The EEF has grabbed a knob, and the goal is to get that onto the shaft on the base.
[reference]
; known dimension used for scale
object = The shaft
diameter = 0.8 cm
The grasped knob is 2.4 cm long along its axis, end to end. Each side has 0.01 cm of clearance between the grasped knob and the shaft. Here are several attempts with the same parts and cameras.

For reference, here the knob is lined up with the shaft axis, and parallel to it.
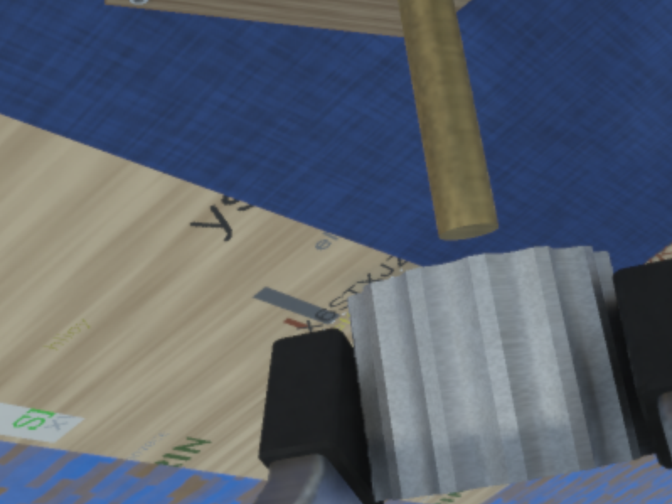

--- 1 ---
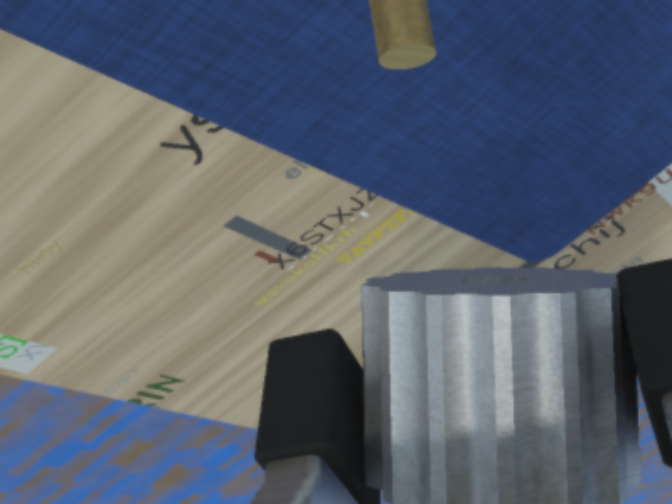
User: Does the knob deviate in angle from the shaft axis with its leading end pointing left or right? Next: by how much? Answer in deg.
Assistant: Right, 9°
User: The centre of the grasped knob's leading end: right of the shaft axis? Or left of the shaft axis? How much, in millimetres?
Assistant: Right, 6 mm
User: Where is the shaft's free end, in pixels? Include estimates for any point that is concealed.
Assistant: x=407, y=57
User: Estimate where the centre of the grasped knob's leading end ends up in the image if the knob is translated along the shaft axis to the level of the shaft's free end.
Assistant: x=451, y=51
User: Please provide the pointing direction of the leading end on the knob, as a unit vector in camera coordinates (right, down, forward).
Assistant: [-0.02, -1.00, 0.09]

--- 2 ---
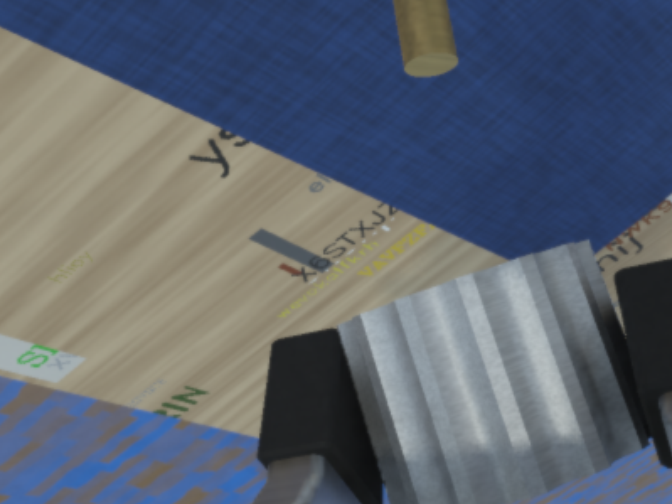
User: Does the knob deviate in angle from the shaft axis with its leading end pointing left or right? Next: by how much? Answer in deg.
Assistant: Left, 9°
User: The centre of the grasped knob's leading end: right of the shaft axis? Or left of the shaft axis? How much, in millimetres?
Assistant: Left, 1 mm
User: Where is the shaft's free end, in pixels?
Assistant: x=431, y=65
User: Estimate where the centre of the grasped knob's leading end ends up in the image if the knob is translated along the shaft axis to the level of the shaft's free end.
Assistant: x=422, y=52
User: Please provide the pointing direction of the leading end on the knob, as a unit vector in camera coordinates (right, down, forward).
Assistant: [-0.31, -0.92, 0.25]

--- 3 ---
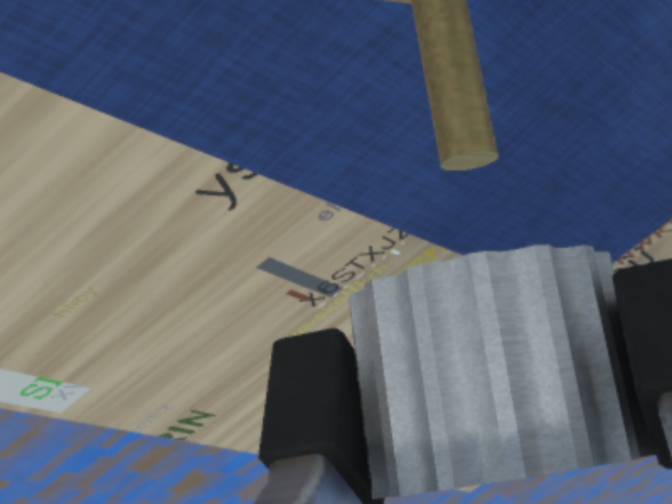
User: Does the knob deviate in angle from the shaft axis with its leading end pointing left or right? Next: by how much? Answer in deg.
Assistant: Right, 1°
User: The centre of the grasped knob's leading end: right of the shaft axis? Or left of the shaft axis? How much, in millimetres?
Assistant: Left, 2 mm
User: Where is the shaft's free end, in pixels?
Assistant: x=469, y=161
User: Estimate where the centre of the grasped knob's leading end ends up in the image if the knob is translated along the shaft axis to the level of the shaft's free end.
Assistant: x=456, y=160
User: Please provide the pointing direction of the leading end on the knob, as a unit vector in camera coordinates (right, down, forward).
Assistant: [-0.14, -0.92, 0.37]

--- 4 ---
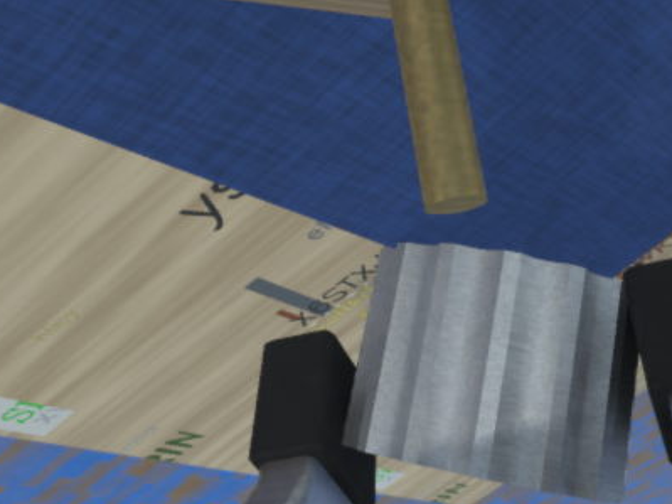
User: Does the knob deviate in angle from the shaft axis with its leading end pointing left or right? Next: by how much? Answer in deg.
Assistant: Right, 20°
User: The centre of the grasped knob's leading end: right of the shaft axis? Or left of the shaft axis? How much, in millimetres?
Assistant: Right, 5 mm
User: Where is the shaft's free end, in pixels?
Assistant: x=456, y=205
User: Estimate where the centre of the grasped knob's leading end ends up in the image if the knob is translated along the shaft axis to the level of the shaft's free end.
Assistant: x=496, y=208
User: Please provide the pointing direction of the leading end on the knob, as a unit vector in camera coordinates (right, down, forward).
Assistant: [0.19, -0.93, 0.32]

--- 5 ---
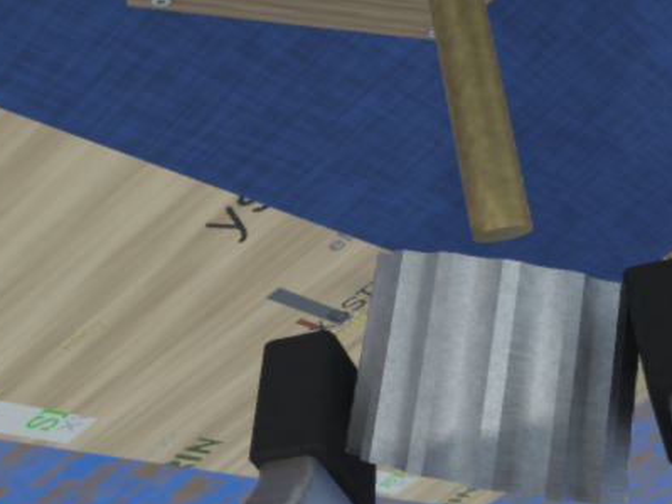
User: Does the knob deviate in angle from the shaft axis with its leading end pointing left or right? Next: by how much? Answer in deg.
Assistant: Right, 19°
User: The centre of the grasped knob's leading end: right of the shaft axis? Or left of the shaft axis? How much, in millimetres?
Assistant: 0 mm
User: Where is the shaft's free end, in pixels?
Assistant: x=502, y=234
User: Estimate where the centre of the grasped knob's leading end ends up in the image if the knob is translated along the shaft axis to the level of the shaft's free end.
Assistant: x=499, y=232
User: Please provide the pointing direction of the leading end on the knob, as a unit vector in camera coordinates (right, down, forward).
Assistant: [0.16, -0.95, 0.27]

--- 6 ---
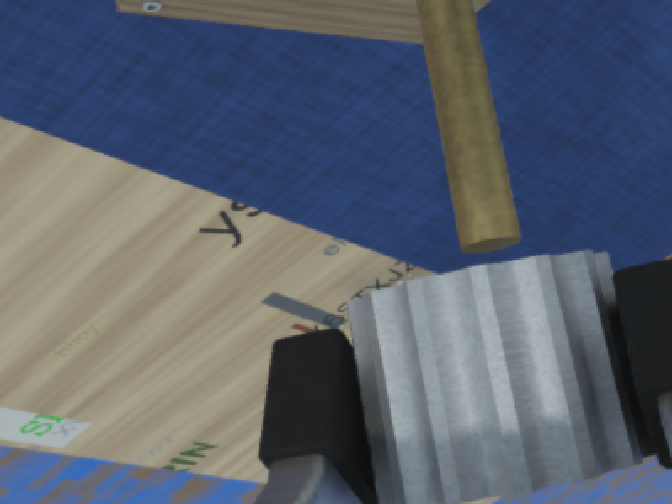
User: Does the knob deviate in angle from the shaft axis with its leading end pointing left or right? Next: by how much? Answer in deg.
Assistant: Left, 1°
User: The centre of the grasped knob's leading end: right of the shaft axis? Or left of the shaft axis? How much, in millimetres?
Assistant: Left, 3 mm
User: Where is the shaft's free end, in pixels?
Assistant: x=491, y=245
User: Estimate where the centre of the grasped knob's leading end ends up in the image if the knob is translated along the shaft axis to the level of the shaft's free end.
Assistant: x=470, y=248
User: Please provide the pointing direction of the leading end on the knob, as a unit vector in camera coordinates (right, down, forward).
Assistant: [-0.18, -0.94, 0.29]

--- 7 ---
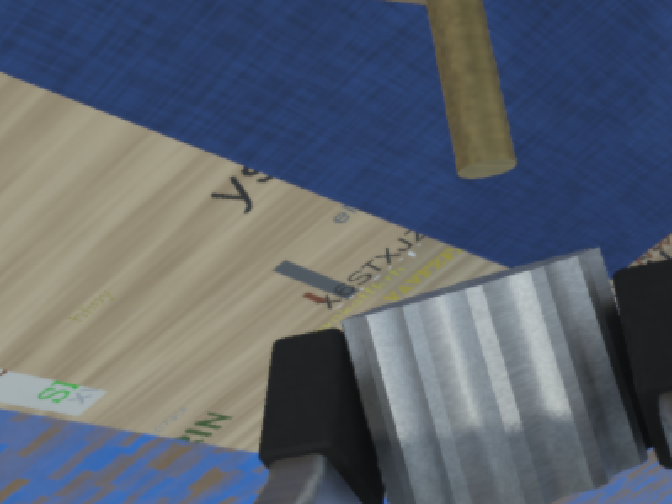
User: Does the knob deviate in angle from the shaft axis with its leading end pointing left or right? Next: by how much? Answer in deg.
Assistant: Left, 5°
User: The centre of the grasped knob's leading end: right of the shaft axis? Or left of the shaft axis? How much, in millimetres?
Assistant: Left, 5 mm
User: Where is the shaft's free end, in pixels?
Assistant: x=487, y=168
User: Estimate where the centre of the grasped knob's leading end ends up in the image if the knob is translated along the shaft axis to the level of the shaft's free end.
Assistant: x=449, y=173
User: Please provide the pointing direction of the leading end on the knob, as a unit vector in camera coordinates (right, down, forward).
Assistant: [-0.27, -0.95, 0.17]
